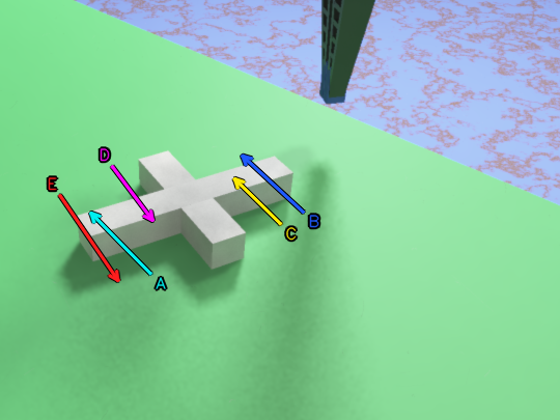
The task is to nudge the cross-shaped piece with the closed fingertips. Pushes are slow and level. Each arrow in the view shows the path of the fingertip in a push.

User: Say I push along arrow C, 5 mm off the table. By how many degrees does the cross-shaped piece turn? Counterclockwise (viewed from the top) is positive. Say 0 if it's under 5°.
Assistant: 30
